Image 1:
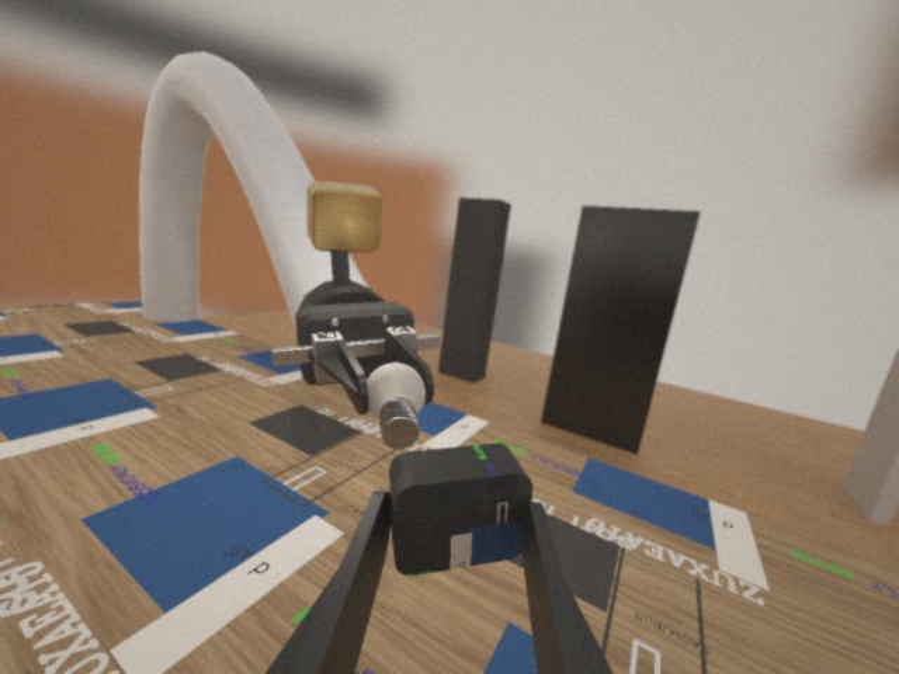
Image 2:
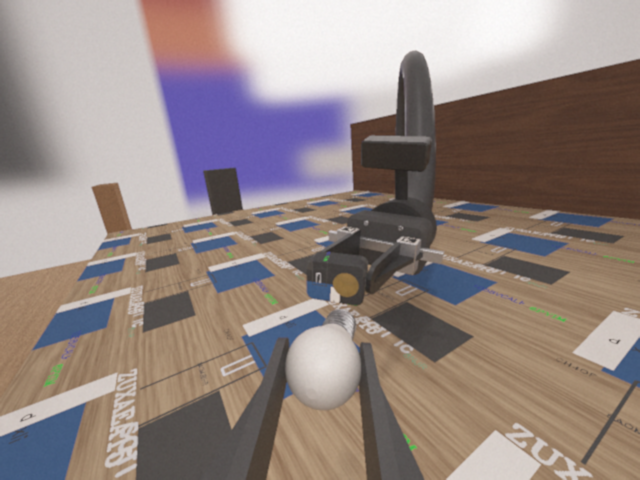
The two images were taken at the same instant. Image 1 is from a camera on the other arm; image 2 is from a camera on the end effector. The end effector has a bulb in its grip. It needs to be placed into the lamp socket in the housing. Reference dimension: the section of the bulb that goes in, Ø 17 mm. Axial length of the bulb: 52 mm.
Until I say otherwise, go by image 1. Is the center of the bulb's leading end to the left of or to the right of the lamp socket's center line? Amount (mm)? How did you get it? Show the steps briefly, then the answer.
Leading end at [400, 434], lamp socket at [428, 489]
Gap along the axis ≈ 40.1 mm
Pushed straight in, it lands at [412, 495]
Its miss has a component of 16.4 px to the left
Scale that way ≈ 3.09 px/mm
Offset = 16.4 / 3.09 = 5.3 mm
So: 5.3 mm left

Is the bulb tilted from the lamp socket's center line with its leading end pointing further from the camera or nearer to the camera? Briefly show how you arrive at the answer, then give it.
Leading end at [400, 434]
50 mm back along its center line: [393, 381]
If it were straight, that would be at [391, 388]
The difference has a component of 6.7 px nearer to the camera
At about 1.69 px/mm, that's 6.7 / 1.69 = 4.0 mm
Its rear end leans asin(4.0 / 50) = 5° that way, so its leading end points further from the camera
So: further

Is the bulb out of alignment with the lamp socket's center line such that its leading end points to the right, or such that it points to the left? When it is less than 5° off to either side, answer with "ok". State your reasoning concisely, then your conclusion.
Leading end at [400, 434]
50 mm back along its center line: [393, 381]
If it were straight, that would be at [391, 388]
The difference has a component of 3.2 px to the right
At about 1.85 px/mm, that's 3.2 / 1.85 = 1.7 mm
Its rear end leans asin(1.7 / 50) = 2° that way, so its leading end points to the left
So: ok
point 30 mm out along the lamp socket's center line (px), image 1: [415, 441]
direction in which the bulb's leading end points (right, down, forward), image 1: [0.19, 0.35, -0.92]
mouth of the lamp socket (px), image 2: [345, 285]
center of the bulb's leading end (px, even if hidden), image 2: [341, 322]
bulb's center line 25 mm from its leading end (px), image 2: [329, 350]
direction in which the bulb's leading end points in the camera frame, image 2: [0.28, -0.21, 0.93]
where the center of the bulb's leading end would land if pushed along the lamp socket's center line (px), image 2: [352, 288]
